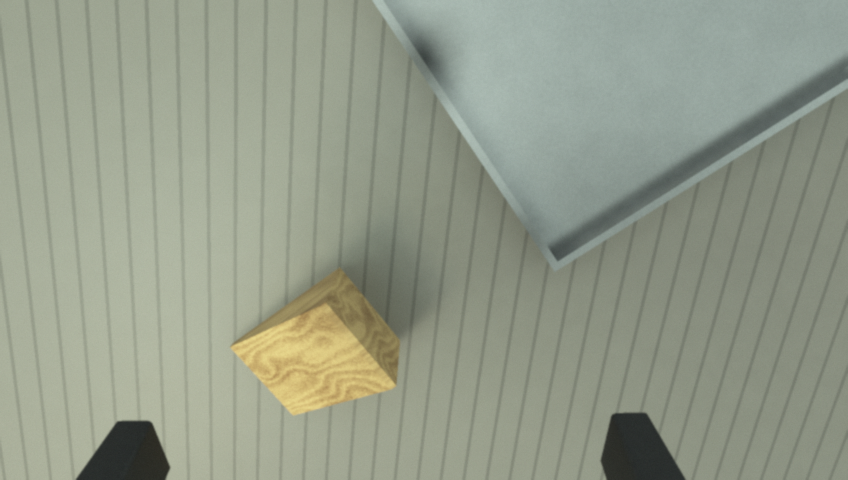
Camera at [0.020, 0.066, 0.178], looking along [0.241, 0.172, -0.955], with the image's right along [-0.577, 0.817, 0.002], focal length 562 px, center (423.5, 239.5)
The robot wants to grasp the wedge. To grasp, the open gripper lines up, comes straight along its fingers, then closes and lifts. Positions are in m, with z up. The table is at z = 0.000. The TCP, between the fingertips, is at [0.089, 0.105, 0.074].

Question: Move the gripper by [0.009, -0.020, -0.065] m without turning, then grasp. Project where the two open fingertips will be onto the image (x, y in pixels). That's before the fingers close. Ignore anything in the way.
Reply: [181, 305] and [477, 300]

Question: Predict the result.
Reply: It slips out as the fingers close.
